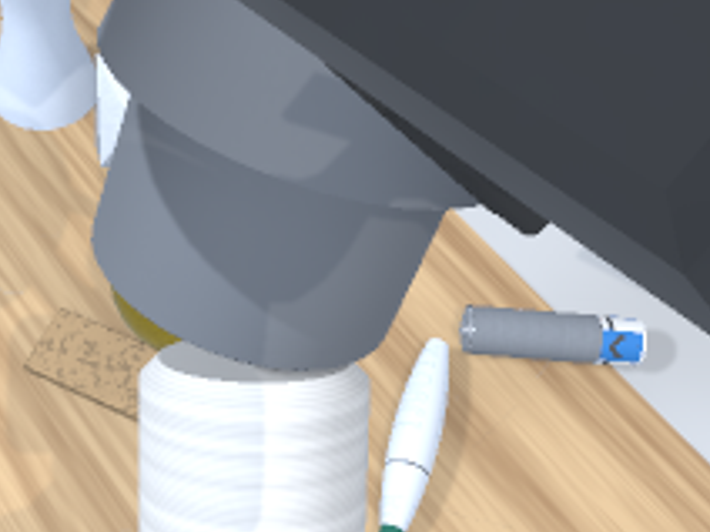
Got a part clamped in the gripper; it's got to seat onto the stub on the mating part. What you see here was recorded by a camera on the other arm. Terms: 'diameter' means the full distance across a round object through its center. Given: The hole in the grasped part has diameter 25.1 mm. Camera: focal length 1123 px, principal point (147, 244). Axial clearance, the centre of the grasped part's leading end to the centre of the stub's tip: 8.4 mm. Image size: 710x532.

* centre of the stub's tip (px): (253, 356)
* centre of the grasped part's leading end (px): (241, 270)
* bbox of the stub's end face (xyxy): [158, 334, 351, 382]
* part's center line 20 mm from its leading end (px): (301, 111)
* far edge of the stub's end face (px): (253, 334)
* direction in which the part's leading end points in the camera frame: [-0.26, 0.82, 0.52]
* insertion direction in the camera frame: [0.00, 0.99, 0.15]
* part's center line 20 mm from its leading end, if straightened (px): (243, 88)
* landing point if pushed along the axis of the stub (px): (240, 343)
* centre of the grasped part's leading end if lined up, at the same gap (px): (255, 279)
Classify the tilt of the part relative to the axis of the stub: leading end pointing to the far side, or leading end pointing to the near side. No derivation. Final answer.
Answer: far side
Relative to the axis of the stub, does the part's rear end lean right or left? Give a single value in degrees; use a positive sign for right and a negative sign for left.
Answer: 17
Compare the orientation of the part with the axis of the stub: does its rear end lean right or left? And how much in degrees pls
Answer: right, 17°
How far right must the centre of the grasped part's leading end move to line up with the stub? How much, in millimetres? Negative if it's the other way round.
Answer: 1.5
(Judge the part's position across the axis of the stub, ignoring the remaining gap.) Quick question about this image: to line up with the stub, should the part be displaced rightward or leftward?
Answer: It should be displaced rightward.
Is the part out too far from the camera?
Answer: Yes
